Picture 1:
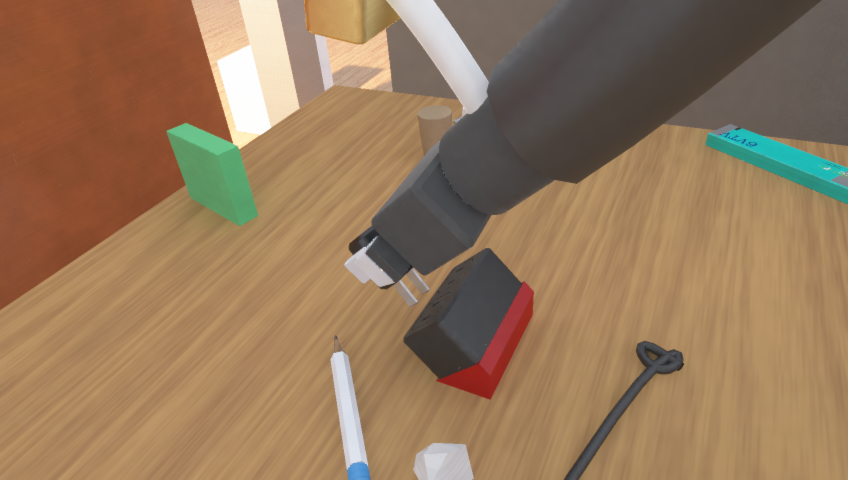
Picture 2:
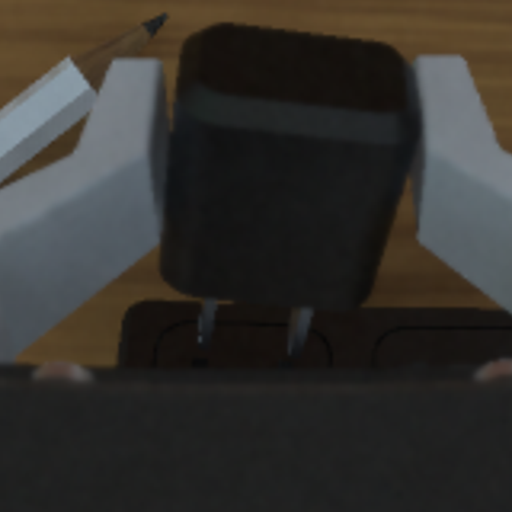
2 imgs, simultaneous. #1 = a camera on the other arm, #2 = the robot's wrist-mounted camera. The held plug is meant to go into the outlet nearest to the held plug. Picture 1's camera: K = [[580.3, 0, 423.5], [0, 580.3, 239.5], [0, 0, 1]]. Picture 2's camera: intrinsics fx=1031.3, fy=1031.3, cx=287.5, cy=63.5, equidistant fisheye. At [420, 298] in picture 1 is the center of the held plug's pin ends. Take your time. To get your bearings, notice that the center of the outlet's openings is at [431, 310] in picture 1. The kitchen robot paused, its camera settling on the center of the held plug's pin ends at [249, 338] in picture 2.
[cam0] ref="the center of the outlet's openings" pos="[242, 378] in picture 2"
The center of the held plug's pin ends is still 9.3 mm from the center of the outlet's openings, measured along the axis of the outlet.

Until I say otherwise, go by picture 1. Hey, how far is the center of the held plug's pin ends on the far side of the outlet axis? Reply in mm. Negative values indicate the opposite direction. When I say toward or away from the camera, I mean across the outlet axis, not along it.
1

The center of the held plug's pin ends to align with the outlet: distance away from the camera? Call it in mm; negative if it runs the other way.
-1

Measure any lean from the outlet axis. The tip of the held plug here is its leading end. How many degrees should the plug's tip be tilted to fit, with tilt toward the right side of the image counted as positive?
5°

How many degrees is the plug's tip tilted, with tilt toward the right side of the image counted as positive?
-5°

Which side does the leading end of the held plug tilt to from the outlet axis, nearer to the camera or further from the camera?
nearer

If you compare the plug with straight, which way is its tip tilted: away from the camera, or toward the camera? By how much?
Toward the camera, 4 degrees

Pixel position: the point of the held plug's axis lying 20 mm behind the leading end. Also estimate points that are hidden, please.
[397, 270]

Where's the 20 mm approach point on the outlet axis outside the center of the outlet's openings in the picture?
[407, 285]

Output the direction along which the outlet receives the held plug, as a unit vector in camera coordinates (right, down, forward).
[0.67, 0.73, 0.14]

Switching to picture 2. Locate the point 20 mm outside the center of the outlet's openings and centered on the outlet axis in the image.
[243, 292]

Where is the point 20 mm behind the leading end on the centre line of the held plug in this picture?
[268, 243]

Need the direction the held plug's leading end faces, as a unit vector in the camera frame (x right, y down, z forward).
[-0.15, 0.79, 0.60]

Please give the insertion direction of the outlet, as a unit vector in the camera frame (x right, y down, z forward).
[-0.04, 0.80, 0.60]

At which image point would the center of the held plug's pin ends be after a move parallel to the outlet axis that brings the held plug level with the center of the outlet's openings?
[248, 376]

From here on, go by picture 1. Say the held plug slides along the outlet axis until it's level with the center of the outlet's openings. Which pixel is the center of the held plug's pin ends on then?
[431, 310]

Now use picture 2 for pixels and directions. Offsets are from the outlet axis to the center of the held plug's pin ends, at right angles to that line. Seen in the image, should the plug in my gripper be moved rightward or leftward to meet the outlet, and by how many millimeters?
Leftward, 1 mm

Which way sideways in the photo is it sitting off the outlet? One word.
right
